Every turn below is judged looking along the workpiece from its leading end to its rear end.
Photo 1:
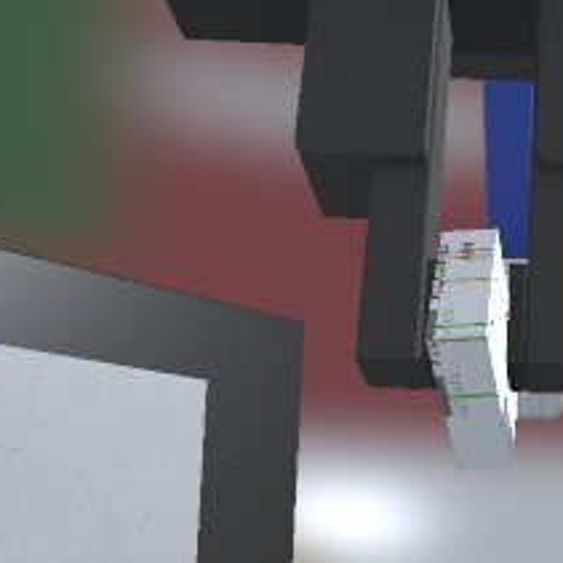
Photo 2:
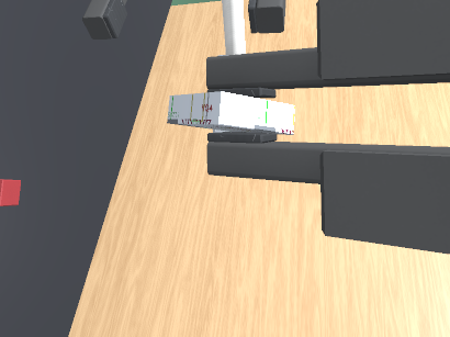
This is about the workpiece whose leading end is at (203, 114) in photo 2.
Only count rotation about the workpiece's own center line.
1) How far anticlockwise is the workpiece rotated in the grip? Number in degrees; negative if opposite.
7.1

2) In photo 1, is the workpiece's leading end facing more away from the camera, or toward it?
Toward
